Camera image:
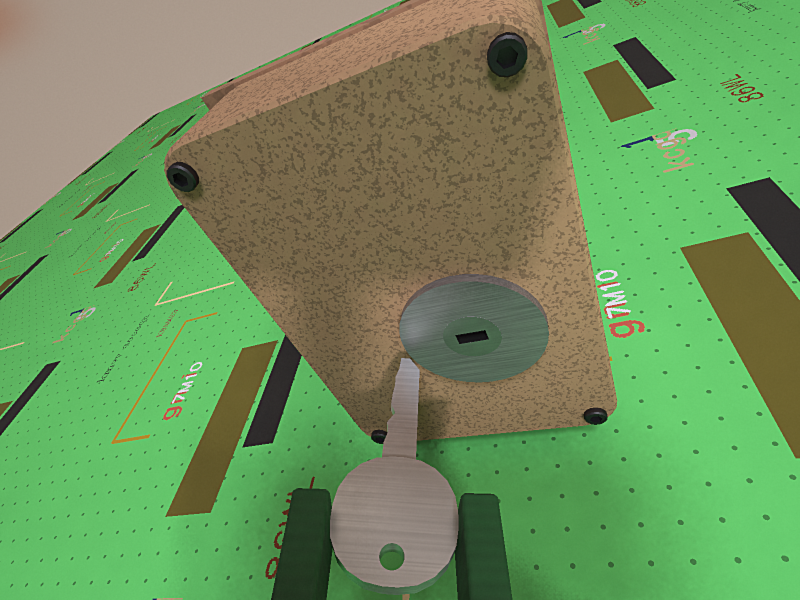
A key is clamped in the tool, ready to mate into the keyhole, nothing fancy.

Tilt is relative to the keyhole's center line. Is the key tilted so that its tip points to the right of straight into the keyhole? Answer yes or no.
no
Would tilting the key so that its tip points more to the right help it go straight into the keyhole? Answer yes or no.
yes
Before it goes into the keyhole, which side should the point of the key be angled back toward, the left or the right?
It should be angled back toward the right.
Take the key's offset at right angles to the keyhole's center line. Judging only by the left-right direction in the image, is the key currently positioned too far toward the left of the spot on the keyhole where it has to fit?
Yes
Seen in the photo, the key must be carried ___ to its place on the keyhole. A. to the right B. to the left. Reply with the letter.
A
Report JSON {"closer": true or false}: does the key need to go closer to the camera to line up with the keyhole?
{"closer": true}
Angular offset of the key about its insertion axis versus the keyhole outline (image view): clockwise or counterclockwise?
clockwise
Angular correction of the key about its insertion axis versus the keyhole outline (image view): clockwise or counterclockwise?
counterclockwise
